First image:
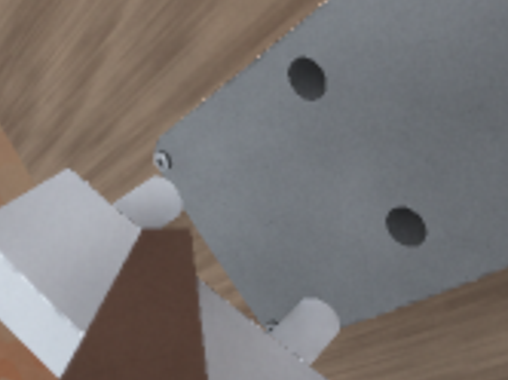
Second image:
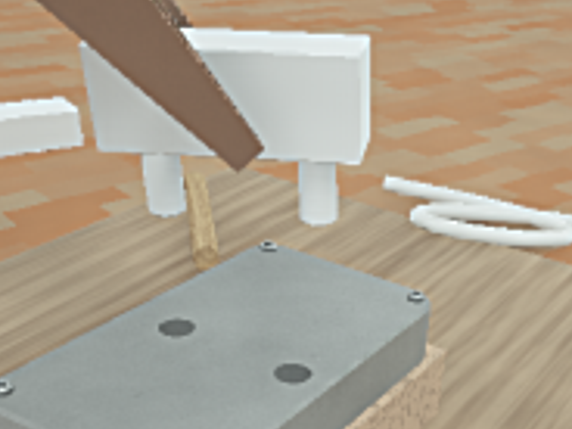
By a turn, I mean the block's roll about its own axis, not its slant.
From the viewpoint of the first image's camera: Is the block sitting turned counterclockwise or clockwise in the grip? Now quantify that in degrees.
Clockwise, 21 degrees
